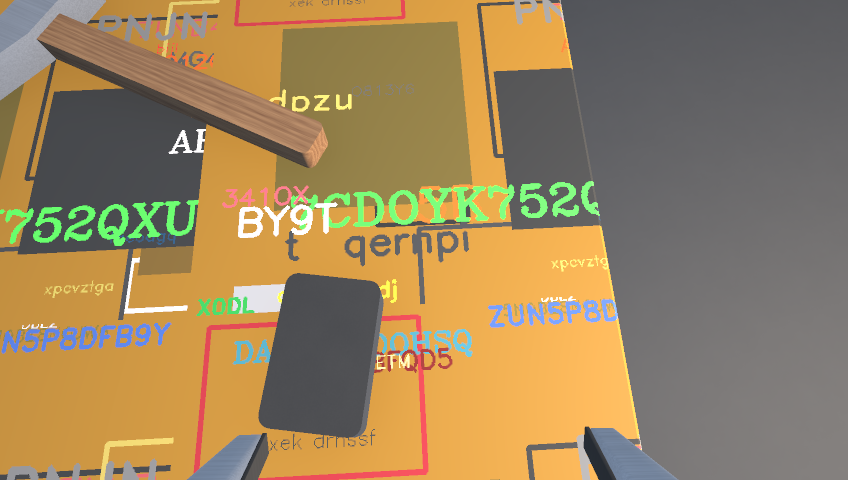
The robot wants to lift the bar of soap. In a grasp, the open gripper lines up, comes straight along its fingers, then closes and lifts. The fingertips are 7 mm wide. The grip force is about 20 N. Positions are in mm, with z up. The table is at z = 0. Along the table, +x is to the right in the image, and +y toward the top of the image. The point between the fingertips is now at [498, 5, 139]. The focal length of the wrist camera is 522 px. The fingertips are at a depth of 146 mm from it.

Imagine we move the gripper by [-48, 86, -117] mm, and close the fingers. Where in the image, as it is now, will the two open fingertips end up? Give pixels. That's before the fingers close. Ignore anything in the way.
[256, 268] and [417, 265]

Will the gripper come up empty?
Yes.

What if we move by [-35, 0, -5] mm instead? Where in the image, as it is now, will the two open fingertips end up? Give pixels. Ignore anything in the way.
[152, 442] and [458, 436]
